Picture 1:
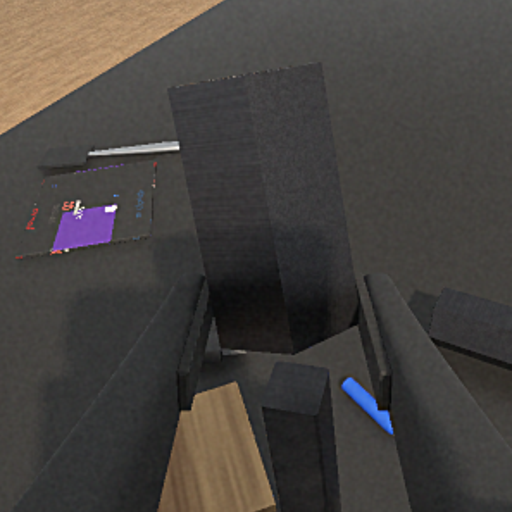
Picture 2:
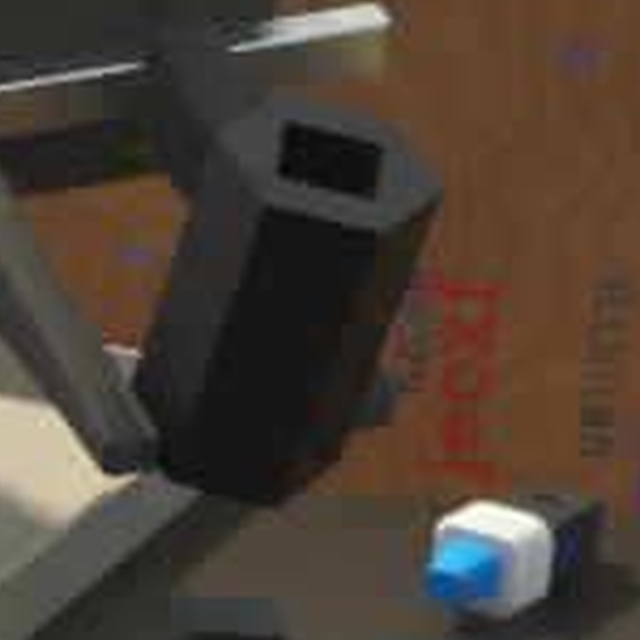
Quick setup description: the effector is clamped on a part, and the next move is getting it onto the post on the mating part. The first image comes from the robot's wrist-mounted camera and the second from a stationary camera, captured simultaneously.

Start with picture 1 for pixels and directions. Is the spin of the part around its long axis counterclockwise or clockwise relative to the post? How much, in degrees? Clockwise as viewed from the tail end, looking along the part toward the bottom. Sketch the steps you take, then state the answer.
Across its bottom, its midline runs from (228, 316) to (357, 323)
Matched to the post, that would run from (223, 320) to (360, 318)
So it's rolled about 8° clockwise
Answer: 8° clockwise
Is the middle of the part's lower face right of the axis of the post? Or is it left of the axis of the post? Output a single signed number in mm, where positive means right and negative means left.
0.5
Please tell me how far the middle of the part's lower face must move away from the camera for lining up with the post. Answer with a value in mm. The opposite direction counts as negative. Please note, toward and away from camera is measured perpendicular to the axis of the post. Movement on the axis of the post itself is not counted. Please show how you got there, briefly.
Picture 1: bottom at (288, 319), post at (295, 386)
Picture 2: bottom at (228, 438), post at (233, 615)
Let g be the gap along the axis, d the offset away from picture 1's camera, and s the offset to the right in picture 1
s ≈ 0.5 mm
In picture 1 it looks 12.3 mm out along the axis: 0.63 g + 0.78 d = 12.3
In picture 2 it looks 24.0 mm out along the axis: 0.92 g - 0.34 d - 0.2 s = 24.0
Solving: g = 24.7 mm, d = -4.2 mm
Answer: 4.2
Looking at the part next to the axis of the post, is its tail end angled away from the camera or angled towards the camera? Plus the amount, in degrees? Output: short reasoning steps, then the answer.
If it were straight, the part would be seen about 45° from end-on
It's seen about 66° from end-on
Its tail end leans 66 - 45 = 21° away from the camera, so its bottom points towards the camera
Answer: 21° away
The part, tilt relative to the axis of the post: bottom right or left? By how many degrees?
2° right
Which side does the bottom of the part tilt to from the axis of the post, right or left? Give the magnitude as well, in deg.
2° right
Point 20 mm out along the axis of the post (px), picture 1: (286, 321)
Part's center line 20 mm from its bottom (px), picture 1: (271, 220)
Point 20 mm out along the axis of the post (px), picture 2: (244, 480)
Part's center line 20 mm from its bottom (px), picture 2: (270, 324)
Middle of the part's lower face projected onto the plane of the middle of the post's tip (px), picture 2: (215, 604)
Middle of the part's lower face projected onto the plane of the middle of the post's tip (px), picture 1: (300, 402)
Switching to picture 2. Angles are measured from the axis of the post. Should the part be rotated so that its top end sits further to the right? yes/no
no
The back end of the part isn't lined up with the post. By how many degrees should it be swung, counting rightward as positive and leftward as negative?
-12°
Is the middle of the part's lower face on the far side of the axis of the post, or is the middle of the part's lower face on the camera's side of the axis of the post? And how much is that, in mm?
3.4 mm to the far side
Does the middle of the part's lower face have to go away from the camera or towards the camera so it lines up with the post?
Towards
